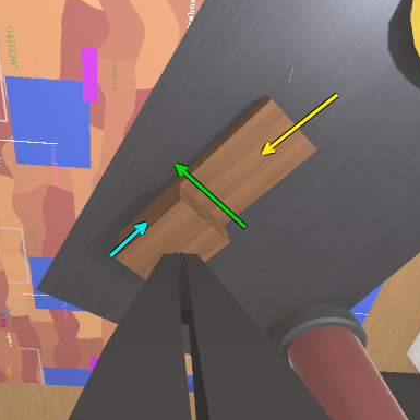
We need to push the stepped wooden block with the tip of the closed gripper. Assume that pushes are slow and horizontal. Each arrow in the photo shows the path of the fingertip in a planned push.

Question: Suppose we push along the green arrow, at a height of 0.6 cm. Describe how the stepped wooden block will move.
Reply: It slides, and turns counterclockwise by about 50° (seen from above).
